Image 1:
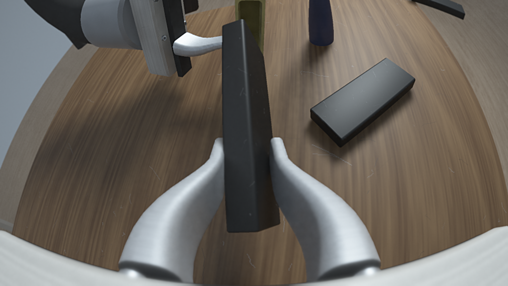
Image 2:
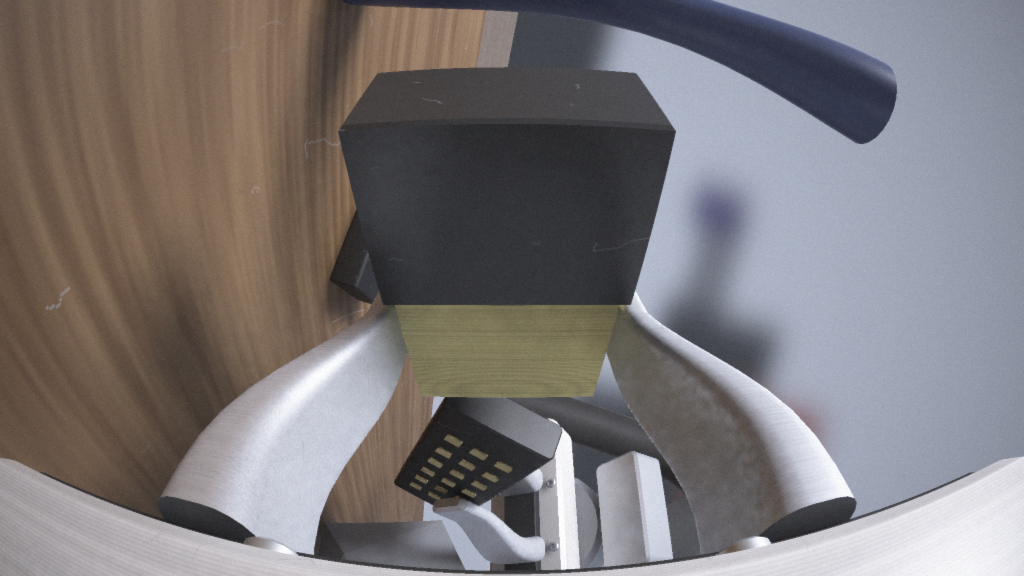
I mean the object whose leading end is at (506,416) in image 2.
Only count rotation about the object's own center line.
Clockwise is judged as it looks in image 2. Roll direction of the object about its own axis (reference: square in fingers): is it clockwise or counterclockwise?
clockwise
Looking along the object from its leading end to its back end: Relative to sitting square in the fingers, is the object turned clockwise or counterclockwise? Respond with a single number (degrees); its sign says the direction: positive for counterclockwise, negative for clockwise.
-20.3
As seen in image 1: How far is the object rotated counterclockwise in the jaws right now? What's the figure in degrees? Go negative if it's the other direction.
20.3
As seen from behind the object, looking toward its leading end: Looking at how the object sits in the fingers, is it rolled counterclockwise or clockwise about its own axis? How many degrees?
counterclockwise, 20.3°
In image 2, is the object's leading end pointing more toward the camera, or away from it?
toward
